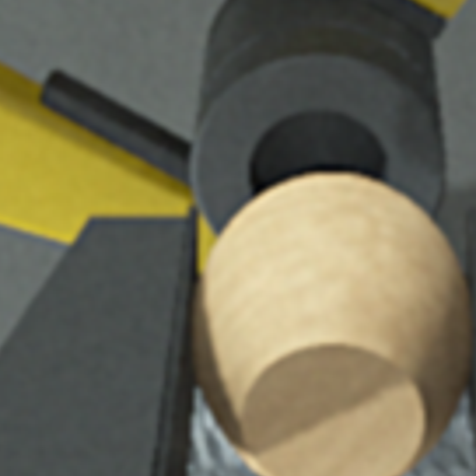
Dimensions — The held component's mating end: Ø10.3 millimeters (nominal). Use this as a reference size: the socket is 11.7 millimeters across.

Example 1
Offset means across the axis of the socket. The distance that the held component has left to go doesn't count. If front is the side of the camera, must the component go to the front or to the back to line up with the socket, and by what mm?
To the front, 1.1 mm.
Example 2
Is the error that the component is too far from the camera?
Yes
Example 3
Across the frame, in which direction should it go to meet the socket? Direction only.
left
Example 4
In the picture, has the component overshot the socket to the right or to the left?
It has overshot to the right.
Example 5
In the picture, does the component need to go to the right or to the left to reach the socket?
It needs to go to the left.
